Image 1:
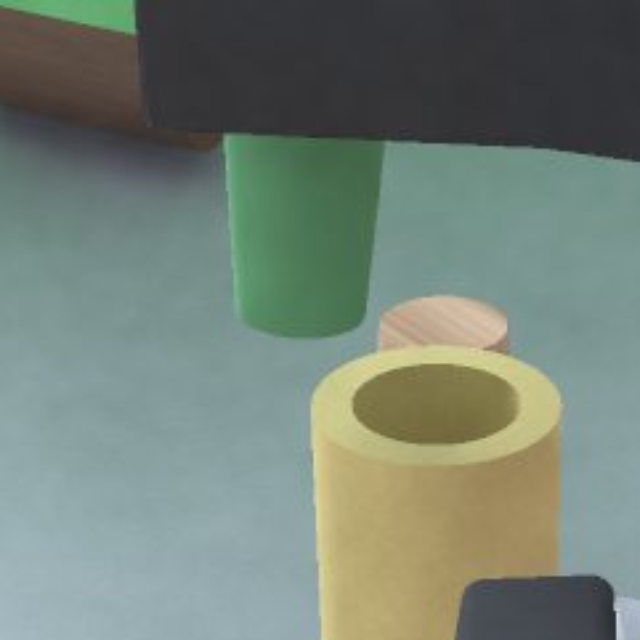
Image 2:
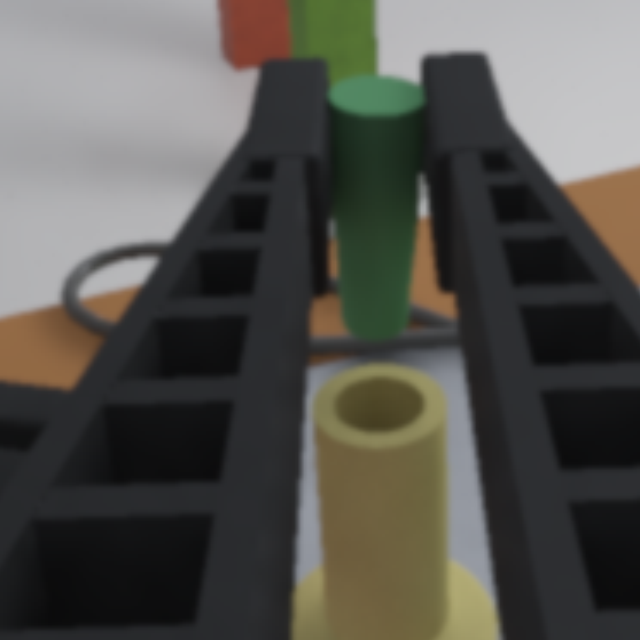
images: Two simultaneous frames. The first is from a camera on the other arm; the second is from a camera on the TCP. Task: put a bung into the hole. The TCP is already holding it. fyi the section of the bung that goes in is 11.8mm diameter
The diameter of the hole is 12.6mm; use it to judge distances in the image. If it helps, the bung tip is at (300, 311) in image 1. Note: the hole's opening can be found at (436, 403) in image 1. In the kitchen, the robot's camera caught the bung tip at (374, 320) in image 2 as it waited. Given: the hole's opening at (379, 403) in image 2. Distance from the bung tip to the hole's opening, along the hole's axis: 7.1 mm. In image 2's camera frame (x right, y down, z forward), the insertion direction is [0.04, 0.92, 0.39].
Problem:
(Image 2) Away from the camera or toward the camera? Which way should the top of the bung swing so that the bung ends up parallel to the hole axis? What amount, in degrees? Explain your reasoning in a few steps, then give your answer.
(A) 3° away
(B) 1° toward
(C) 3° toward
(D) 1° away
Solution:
Tip at (374, 320)
30 mm back along its center line: (377, 132)
If it were straight, that would be at (366, 126)
The difference has a component of 5.3 px toward the camera
At about 2.99 px/mm, that's 5.3 / 2.99 = 1.8 mm
Its top leans asin(1.8 / 30) = 3° that way, so its tip points away from the camera
Answer: A
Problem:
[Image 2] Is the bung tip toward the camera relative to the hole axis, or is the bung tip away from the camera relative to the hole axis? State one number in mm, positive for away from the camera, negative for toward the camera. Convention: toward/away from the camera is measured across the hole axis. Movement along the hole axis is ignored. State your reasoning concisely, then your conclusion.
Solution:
Image 2: tip at (374, 320), hole at (379, 403)
Image 1: tip at (300, 311), hole at (436, 403)
Let g be the gap along the axis, d the offset away from image 2's camera, and s the offset to the right in image 2
s ≈ -0.2 mm
In image 2 it looks 11.5 mm out along the axis: 0.8 g + 0.6 d = 11.5
In image 1 it looks -9.7 mm across the axis (right is positive): -0.99 d + 0.11 s = -9.7
Solving: g = 7.0 mm, d = 9.8 mm
Answer: +9.8
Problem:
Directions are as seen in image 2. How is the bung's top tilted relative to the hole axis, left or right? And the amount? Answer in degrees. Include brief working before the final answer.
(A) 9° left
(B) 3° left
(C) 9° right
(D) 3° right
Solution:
Tip at (374, 320)
30 mm back along its center line: (377, 132)
If it were straight, that would be at (366, 126)
The difference has a component of 10.4 px right
At about 7.64 px/mm, that's 10.4 / 7.64 = 1.4 mm
Its top leans asin(1.4 / 30) = 3° that way, so its tip points left
Answer: D
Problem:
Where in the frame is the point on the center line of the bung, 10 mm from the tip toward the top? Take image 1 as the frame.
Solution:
(303, 180)
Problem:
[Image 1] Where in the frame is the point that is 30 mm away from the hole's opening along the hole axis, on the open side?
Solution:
(430, 9)
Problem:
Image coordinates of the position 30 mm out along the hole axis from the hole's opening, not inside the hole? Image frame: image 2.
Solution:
(371, 208)
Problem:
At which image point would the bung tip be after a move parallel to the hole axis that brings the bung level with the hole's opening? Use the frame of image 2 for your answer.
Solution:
(376, 362)
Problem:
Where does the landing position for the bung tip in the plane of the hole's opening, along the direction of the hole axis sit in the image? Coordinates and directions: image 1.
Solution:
(305, 398)
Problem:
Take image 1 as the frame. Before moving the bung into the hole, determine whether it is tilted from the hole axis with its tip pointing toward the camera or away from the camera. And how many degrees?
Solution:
Toward, 2°
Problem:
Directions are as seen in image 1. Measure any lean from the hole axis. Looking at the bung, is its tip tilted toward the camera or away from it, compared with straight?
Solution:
toward
